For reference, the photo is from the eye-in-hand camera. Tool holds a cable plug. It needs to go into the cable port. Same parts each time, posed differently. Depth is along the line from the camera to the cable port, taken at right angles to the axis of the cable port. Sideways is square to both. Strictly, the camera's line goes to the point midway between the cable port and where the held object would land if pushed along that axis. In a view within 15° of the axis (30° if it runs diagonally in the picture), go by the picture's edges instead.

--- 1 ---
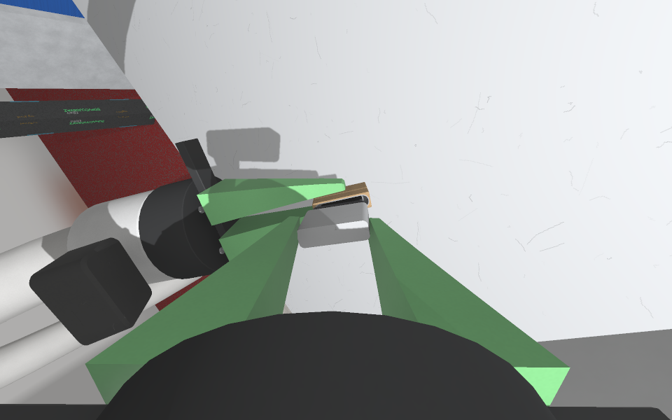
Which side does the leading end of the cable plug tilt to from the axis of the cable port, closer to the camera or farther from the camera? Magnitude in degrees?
1° closer
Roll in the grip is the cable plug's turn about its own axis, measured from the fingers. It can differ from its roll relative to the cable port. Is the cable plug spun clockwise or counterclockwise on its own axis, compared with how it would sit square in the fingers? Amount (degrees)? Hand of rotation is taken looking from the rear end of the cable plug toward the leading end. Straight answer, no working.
13° counterclockwise
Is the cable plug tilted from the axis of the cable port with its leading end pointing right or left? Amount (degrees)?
6° right
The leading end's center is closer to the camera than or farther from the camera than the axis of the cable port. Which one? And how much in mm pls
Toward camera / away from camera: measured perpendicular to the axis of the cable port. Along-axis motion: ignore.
1 mm farther

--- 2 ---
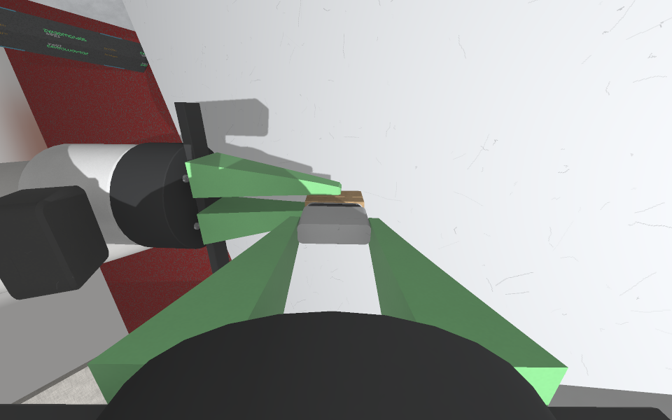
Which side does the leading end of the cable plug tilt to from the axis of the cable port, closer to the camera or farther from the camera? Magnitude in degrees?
0°
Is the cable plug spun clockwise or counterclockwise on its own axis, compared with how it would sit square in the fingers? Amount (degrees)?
0°
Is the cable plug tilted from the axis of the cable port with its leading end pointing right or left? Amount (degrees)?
0°
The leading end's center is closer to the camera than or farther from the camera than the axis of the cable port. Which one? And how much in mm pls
0 mm

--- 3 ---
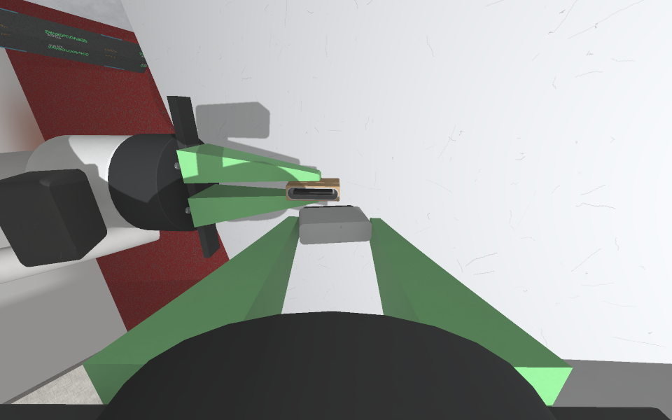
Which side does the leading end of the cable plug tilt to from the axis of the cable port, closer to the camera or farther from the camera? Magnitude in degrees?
4° farther
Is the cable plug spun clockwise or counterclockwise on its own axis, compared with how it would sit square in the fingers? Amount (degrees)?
0°
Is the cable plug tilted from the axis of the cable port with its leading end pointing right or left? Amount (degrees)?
8° left
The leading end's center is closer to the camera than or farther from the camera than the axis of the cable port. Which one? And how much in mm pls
3 mm farther

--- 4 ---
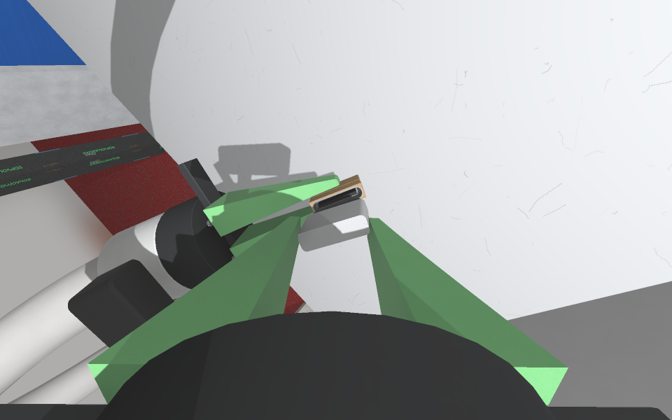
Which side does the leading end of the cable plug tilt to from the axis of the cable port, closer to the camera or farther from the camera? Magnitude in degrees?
1° farther
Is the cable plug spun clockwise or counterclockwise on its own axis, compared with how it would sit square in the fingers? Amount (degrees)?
21° counterclockwise
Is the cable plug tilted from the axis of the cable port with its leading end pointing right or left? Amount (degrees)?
5° right
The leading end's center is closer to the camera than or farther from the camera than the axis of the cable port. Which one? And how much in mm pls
3 mm farther

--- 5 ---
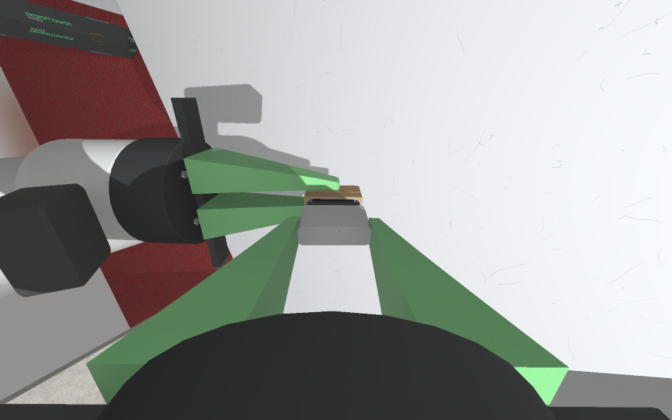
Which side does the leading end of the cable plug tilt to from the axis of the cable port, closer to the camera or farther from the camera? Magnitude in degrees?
3° closer
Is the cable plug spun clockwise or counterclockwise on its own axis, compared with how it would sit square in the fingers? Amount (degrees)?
0°
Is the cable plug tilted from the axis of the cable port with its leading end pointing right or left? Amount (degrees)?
1° left
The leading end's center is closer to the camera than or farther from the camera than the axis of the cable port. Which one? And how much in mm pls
0 mm

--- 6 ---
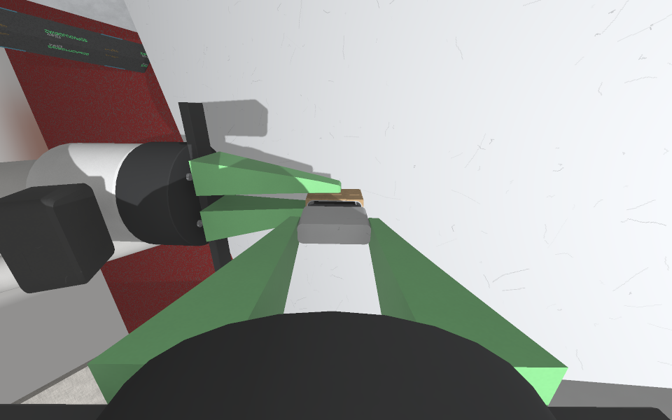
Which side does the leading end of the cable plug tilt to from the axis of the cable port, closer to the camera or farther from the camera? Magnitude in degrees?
0°
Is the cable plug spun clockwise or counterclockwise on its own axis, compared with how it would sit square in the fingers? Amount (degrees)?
0°
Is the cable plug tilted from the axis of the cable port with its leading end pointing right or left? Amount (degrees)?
0°
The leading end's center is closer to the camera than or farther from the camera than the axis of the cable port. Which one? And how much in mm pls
0 mm

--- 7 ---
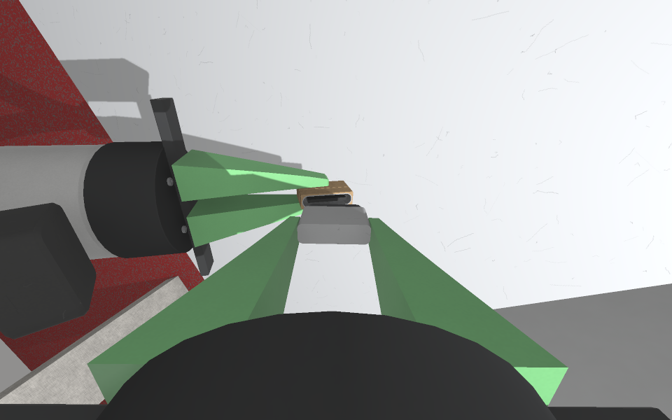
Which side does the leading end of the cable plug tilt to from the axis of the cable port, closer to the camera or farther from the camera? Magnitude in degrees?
12° farther
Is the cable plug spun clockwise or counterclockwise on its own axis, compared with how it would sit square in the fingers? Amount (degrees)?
0°
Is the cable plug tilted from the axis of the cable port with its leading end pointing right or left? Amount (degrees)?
11° right
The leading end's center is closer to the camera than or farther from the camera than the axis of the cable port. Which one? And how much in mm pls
2 mm closer

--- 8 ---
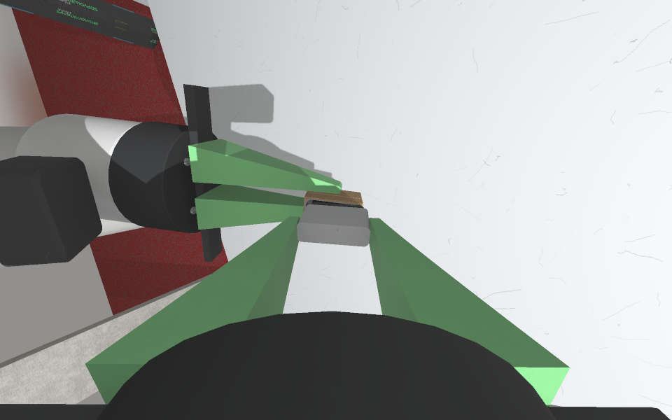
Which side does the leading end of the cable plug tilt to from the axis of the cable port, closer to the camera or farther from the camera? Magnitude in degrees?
1° closer
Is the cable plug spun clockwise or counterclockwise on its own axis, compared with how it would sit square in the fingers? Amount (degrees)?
2° clockwise
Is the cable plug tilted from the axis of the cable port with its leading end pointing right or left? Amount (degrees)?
3° right
